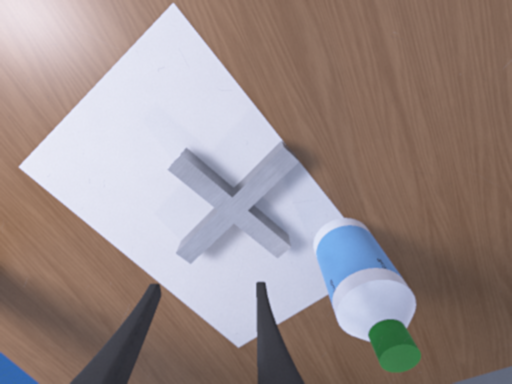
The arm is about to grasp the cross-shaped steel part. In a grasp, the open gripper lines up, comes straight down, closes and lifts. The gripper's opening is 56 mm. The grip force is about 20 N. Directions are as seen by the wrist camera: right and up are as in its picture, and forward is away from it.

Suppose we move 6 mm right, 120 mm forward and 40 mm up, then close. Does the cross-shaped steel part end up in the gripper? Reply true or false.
true

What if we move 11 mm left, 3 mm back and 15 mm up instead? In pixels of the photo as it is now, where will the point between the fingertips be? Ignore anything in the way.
(188, 263)

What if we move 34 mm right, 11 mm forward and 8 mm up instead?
(265, 269)

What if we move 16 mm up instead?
(208, 260)

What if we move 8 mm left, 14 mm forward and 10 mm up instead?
(199, 265)

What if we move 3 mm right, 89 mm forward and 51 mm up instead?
(227, 198)

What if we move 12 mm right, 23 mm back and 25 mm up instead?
(224, 254)

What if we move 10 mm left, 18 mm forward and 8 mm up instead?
(198, 266)

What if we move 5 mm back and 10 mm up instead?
(207, 272)
